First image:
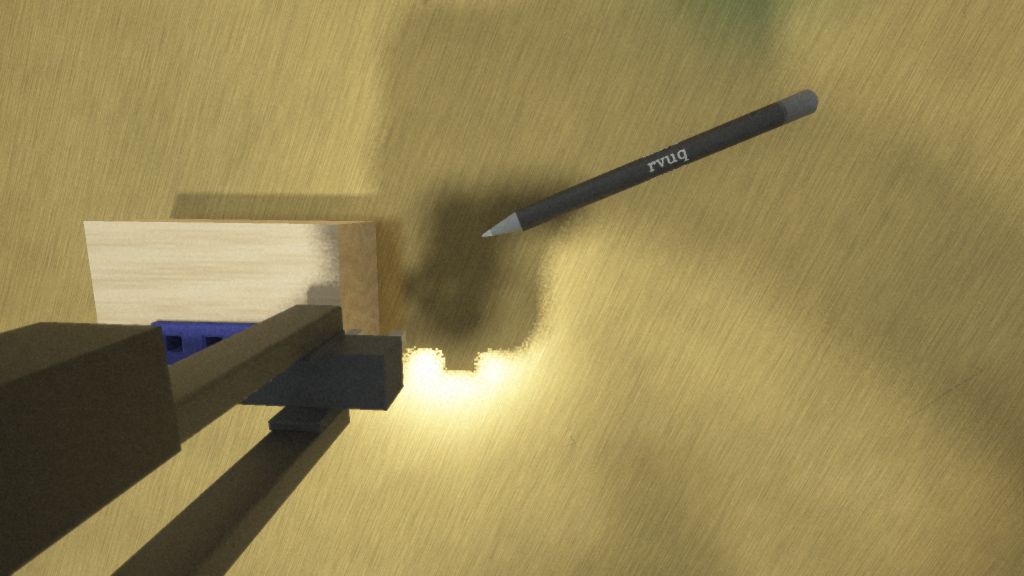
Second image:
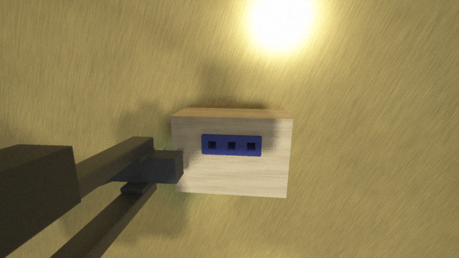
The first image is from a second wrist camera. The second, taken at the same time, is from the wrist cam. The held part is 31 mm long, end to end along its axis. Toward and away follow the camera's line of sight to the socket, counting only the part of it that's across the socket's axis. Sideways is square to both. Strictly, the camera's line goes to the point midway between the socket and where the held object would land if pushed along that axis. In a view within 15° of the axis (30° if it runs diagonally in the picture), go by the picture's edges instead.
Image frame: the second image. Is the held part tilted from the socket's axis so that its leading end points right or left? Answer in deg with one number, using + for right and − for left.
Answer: -1
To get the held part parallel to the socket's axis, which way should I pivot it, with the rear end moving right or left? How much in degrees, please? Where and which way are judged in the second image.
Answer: 1° left
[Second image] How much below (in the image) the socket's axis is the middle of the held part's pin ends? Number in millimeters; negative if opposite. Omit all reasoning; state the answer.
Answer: 4
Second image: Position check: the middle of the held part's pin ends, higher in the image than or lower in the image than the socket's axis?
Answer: lower
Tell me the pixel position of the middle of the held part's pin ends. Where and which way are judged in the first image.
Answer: (358, 335)
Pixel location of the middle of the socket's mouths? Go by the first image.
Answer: (212, 345)
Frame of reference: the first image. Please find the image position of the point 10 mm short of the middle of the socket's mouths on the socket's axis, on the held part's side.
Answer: (187, 356)
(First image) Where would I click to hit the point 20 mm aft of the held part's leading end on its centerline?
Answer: (325, 361)
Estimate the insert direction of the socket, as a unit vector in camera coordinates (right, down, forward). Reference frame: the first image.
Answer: [0.05, -0.17, 0.98]
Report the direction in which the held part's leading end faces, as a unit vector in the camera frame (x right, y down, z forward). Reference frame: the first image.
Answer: [0.07, -0.22, 0.97]
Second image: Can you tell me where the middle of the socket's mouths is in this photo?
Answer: (231, 146)
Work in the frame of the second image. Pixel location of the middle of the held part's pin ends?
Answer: (162, 150)
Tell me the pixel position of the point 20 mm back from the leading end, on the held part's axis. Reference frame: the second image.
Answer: (148, 162)
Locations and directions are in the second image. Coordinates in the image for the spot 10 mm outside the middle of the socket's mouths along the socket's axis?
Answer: (229, 152)
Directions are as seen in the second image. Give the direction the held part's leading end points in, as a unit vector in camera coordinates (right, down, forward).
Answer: [0.07, -0.22, 0.97]
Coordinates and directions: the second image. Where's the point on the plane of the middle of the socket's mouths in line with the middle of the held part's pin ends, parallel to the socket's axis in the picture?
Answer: (163, 149)
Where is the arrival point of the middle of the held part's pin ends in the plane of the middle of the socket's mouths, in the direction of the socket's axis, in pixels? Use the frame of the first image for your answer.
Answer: (358, 334)
